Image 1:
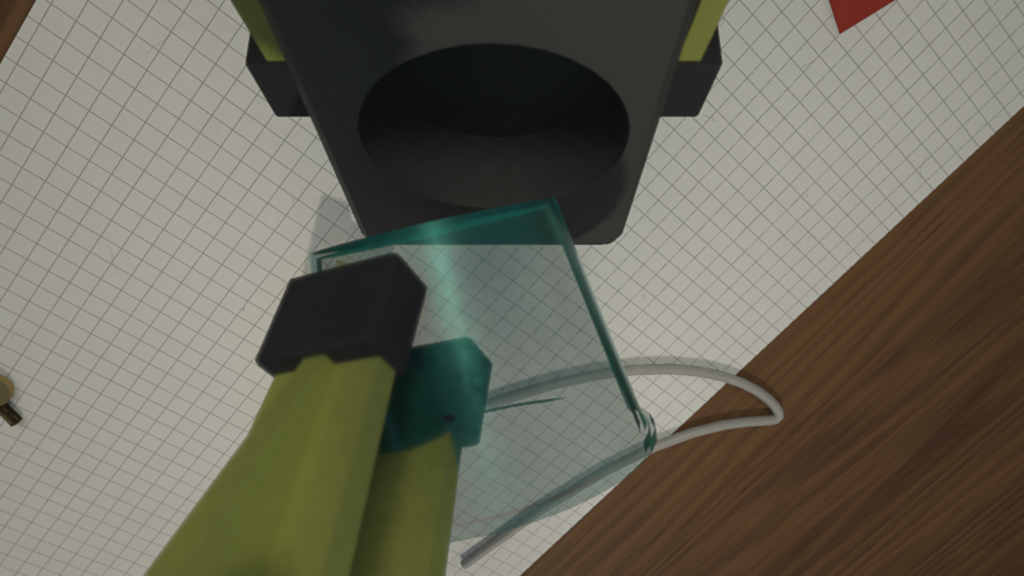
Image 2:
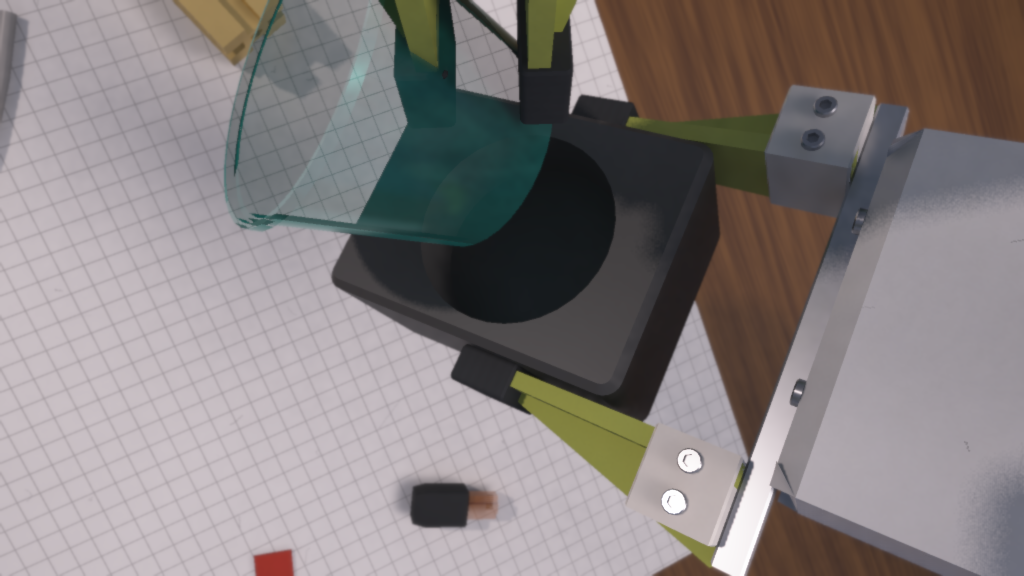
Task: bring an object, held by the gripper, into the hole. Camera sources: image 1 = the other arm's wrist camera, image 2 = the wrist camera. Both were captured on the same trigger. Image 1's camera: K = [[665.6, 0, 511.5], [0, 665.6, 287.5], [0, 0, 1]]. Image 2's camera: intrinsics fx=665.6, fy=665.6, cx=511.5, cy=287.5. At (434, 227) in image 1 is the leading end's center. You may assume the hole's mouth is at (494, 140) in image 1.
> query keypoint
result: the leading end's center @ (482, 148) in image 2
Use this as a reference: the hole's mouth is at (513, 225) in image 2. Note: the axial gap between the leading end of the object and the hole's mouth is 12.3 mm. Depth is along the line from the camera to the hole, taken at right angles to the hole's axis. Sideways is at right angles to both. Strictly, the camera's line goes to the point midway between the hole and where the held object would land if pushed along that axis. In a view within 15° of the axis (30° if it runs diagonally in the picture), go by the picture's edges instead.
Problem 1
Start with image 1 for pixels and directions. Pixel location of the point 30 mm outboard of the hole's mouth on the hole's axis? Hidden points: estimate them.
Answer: (492, 299)
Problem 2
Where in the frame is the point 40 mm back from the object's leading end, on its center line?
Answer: (485, 439)
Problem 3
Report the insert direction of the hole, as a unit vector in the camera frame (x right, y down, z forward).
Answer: [0.00, -0.92, 0.39]
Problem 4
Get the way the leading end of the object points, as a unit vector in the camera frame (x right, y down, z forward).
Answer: [-0.23, -0.97, -0.08]
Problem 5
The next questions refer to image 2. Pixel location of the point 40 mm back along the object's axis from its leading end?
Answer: (312, 73)
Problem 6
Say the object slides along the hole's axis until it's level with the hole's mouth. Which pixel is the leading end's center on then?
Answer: (500, 174)
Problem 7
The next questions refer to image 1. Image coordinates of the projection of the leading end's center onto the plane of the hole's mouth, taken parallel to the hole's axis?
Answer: (437, 168)
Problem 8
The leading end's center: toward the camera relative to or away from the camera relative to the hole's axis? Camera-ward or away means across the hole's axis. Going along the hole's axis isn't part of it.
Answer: Away
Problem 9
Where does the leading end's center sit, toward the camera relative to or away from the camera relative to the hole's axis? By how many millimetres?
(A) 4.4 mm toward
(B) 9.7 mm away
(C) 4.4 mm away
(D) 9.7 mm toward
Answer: B
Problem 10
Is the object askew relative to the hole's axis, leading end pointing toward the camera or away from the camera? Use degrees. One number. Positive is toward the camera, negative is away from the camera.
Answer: 27
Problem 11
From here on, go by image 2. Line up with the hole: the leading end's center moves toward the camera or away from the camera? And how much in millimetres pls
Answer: Toward, 13.3 mm
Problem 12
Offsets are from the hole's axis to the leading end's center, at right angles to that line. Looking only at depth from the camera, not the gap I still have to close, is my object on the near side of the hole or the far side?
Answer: It's on the far side.
